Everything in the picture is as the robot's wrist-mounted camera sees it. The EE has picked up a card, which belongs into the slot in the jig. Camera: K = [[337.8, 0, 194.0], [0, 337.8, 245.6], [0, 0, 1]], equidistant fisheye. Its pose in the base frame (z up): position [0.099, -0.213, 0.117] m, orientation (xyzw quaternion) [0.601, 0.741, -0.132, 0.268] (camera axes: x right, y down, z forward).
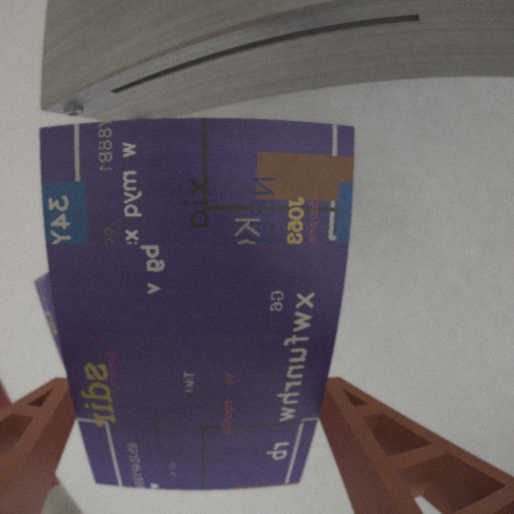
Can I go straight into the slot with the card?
No. Swing the card's tail end 4° right and 7° toward the camera, pivoting on its tip. Twist it 33° counterclockwise, as seen from its tail end. Move the card 7 mm right and 4 mm toward the camera. Then push it straight in.
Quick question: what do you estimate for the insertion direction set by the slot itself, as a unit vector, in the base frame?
[-0.97, -0.24, 0.00]
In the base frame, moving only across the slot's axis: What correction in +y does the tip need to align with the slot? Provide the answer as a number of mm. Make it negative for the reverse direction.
8
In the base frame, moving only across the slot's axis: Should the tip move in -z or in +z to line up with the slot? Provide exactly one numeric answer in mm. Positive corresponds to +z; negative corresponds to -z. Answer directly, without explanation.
0
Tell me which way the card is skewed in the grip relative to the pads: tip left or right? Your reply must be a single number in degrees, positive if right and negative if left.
0
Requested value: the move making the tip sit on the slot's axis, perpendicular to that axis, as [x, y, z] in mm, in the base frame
[-2.0, 8.1, 0.3]
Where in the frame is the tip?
(196, 117)
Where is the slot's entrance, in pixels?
(237, 50)
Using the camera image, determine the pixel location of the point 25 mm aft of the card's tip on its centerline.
(197, 268)
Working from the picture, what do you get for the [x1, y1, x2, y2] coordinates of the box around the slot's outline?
[109, 15, 417, 93]
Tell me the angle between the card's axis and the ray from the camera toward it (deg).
82
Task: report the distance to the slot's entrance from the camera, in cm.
5.5 cm
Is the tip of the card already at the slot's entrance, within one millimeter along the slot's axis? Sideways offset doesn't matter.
no
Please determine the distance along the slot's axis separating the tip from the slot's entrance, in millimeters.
10
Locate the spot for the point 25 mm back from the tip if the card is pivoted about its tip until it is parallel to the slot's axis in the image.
(206, 272)
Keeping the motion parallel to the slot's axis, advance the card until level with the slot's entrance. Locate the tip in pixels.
(193, 64)
